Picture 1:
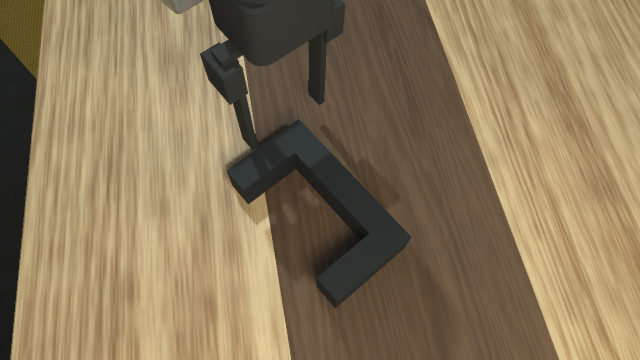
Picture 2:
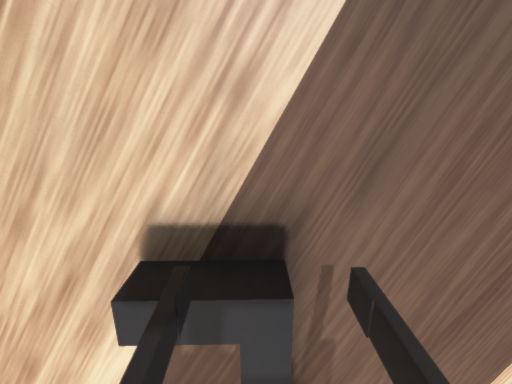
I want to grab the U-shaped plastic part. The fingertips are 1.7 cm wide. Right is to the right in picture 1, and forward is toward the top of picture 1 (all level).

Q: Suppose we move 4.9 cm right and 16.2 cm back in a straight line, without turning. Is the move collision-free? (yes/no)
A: no
